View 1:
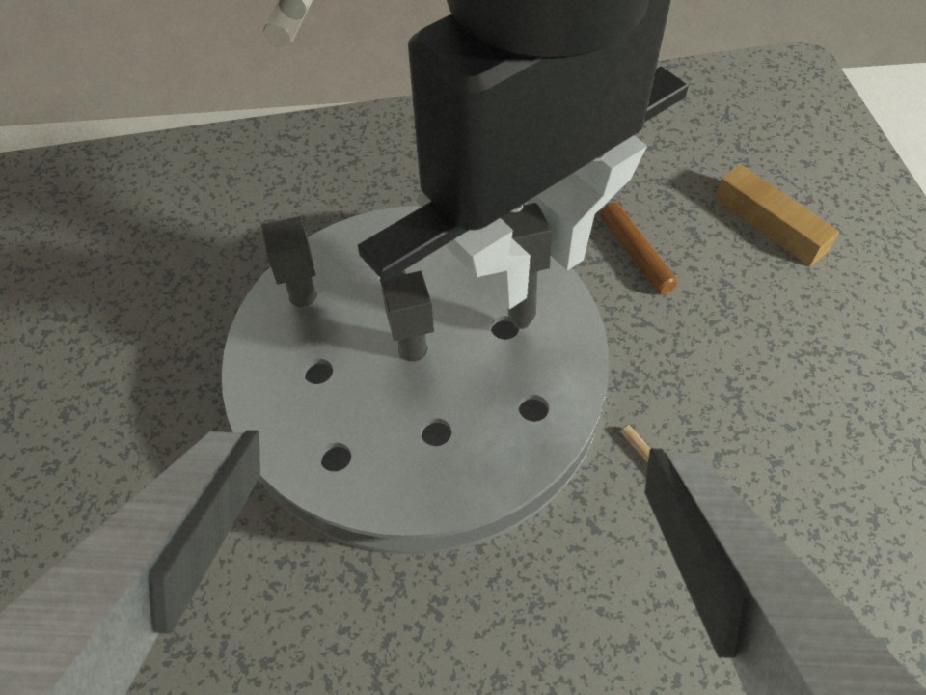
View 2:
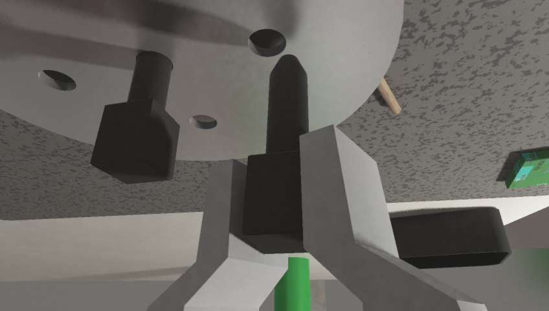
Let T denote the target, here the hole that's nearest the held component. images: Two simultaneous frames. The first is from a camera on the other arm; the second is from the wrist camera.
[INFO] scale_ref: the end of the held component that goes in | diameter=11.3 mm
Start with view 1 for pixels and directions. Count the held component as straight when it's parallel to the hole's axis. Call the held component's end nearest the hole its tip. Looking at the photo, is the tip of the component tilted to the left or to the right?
To the right.

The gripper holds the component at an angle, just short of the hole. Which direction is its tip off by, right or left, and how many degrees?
Right, 2 degrees

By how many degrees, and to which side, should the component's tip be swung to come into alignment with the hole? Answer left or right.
2 degrees, left

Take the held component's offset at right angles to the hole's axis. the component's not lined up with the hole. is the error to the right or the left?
to the right

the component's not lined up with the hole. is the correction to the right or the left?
to the left

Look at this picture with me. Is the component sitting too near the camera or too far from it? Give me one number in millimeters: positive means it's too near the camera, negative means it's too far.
+1.1 mm

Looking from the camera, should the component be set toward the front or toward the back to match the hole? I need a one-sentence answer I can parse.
It should be set toward the back.

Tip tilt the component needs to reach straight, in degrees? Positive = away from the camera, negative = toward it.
+5°

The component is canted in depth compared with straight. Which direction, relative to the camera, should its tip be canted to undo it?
Away from the camera

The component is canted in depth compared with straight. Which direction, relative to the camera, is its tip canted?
Toward the camera
